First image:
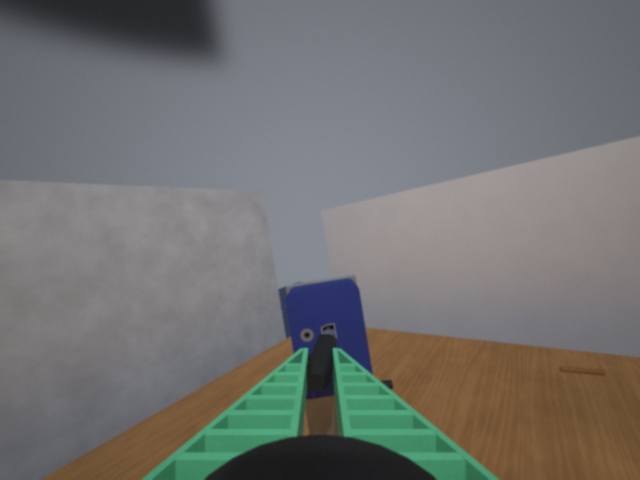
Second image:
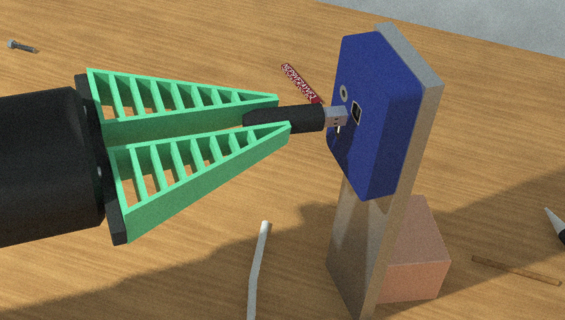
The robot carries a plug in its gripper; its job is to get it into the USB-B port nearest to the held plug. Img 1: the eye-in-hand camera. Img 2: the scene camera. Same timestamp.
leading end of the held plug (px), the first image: (329, 335)
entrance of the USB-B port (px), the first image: (328, 331)
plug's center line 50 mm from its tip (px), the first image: (316, 382)
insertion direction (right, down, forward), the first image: [0.00, 0.00, 1.00]
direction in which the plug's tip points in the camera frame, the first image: [0.16, -0.06, 0.99]
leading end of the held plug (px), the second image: (345, 114)
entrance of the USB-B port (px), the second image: (356, 111)
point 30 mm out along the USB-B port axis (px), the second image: (299, 122)
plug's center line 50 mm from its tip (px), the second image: (244, 124)
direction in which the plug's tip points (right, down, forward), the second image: [0.98, -0.11, 0.17]
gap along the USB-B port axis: 6 mm
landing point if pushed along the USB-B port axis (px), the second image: (356, 112)
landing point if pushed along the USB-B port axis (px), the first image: (329, 331)
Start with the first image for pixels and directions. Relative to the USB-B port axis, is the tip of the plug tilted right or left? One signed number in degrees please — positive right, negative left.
+9
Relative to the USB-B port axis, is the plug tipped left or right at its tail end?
left
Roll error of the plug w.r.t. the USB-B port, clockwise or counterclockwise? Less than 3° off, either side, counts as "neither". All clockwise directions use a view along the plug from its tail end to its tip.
clockwise
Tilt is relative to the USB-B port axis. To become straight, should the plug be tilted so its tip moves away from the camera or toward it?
It should be tilted so its tip moves away from the camera.
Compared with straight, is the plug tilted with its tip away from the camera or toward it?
It's tilted with its tip toward the camera.
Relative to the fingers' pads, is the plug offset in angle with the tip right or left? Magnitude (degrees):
right, 9°
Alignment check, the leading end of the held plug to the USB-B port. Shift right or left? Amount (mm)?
0 mm
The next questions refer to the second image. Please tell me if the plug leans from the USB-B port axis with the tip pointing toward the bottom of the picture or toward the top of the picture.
down
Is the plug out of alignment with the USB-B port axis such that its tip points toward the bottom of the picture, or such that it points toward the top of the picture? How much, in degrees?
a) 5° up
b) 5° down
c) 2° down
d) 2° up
b
